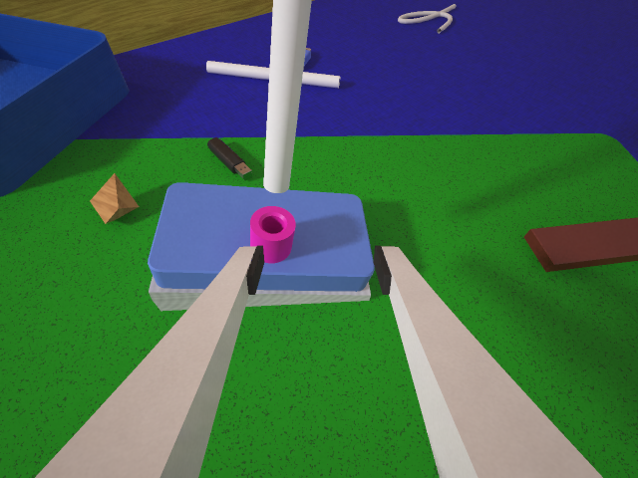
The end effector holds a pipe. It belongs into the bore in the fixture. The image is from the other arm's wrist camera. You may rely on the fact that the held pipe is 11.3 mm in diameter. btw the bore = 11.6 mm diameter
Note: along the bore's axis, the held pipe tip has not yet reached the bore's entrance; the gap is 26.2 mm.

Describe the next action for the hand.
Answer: Swing the pipe's back end 7° nearer to the camera, pivoting on its tip. Then guide it straight in.
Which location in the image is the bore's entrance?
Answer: (273, 222)
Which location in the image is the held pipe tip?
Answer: (276, 185)
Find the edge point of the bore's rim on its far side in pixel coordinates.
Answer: (274, 214)
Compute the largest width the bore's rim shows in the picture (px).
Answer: 23 px
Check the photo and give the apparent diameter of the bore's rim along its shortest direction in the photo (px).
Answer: 18 px
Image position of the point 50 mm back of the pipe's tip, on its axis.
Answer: (286, 67)
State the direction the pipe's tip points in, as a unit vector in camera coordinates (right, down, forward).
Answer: [-0.16, 0.69, 0.71]
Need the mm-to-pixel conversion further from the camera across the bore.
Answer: 1.5
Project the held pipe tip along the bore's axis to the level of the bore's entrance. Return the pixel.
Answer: (273, 222)
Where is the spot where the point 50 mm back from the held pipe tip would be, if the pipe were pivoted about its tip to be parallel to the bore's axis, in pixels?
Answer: (286, 75)
